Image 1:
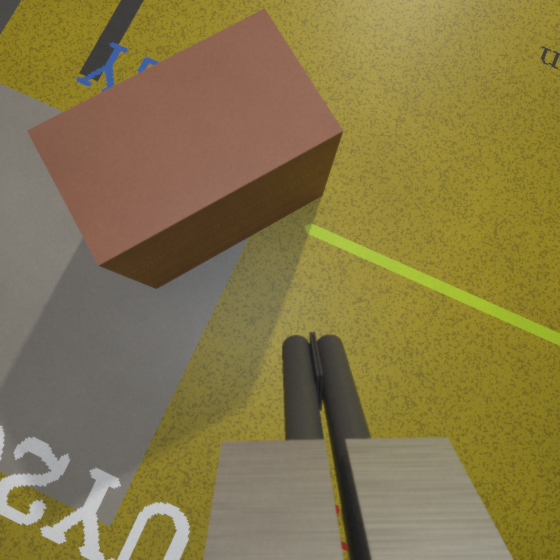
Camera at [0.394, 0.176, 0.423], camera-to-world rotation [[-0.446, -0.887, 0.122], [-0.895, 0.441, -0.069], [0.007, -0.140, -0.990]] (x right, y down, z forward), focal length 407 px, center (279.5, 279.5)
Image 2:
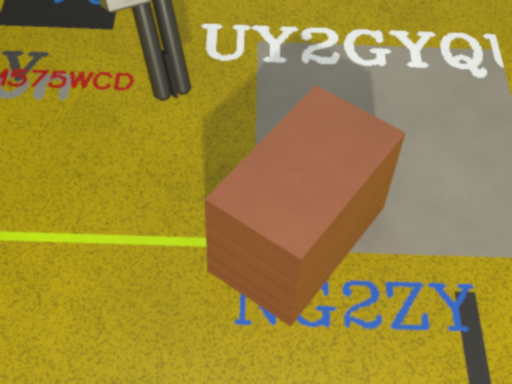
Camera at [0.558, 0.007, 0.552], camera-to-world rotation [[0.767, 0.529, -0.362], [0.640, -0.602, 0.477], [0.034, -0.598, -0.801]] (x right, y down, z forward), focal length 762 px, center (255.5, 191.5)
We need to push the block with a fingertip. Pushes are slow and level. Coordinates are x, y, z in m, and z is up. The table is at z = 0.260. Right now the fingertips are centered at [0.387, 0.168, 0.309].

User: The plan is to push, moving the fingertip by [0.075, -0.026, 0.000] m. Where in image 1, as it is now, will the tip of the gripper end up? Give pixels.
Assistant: [275, 87]

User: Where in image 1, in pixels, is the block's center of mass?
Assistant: [202, 169]

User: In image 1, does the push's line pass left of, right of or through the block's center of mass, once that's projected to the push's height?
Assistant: Right of it

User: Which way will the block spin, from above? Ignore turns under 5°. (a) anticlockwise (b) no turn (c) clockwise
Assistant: a
